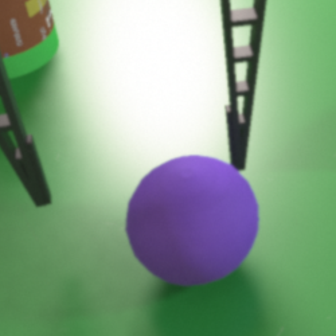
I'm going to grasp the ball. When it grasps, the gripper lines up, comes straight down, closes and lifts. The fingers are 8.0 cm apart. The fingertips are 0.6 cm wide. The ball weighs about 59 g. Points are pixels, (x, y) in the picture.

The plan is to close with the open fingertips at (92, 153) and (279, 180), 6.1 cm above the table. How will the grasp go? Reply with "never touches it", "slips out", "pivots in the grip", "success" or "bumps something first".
never touches it
